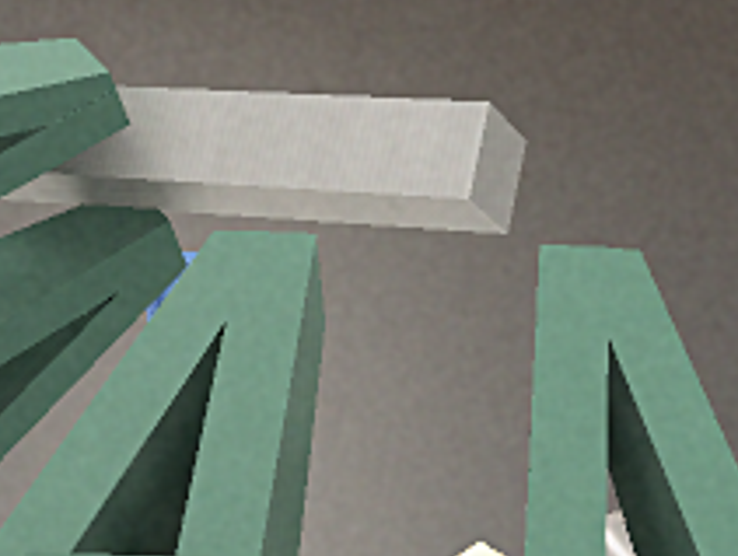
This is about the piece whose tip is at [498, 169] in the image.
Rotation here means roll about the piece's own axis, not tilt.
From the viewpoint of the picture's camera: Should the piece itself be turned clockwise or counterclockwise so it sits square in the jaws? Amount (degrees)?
clockwise, 32°
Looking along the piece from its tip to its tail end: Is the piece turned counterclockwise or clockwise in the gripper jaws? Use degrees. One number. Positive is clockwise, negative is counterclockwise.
-32
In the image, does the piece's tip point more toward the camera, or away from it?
toward
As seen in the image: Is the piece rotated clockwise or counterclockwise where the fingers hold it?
counterclockwise
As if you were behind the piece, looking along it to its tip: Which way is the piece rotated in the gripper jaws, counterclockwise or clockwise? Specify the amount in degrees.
clockwise, 32°
